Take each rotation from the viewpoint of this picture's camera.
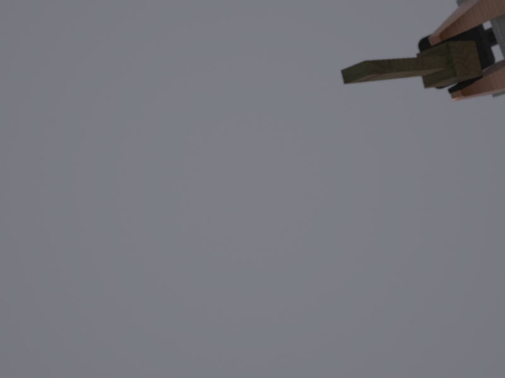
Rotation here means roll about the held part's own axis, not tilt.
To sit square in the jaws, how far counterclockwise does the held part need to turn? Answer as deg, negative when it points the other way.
+3
